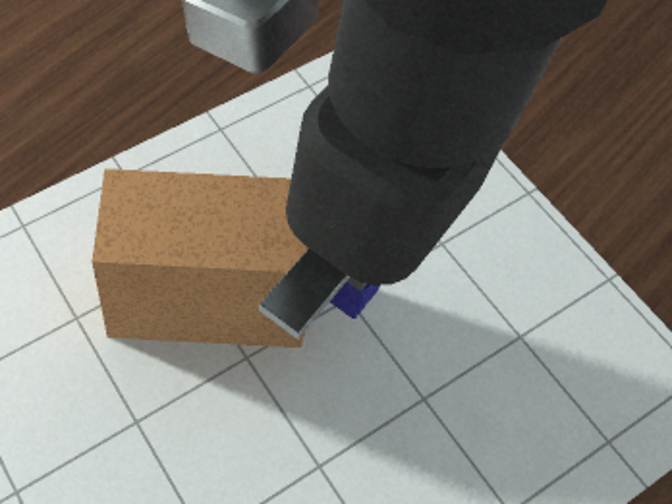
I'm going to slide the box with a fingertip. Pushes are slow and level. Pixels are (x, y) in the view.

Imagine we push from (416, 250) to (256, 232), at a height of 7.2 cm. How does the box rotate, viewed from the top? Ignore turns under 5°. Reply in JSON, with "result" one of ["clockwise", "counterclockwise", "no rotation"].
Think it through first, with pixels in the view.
In the view, it goes mostly left.
The center of mass is at (208, 263). Projected to the push's height, it's at (209, 226).
The push's line passes through the center of mass.
Pushing left, through the center of mass, slides it with almost no turn.
Answer: {"result": "no rotation"}
